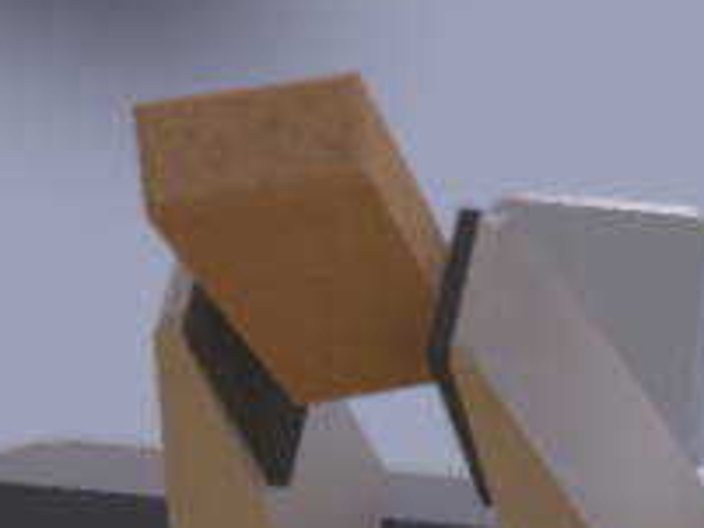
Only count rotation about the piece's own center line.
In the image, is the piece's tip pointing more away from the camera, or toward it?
toward
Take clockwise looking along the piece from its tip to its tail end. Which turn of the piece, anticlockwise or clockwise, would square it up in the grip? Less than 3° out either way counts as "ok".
clockwise
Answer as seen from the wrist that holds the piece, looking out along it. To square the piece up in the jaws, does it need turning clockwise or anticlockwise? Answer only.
anticlockwise
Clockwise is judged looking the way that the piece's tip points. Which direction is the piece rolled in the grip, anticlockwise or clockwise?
clockwise
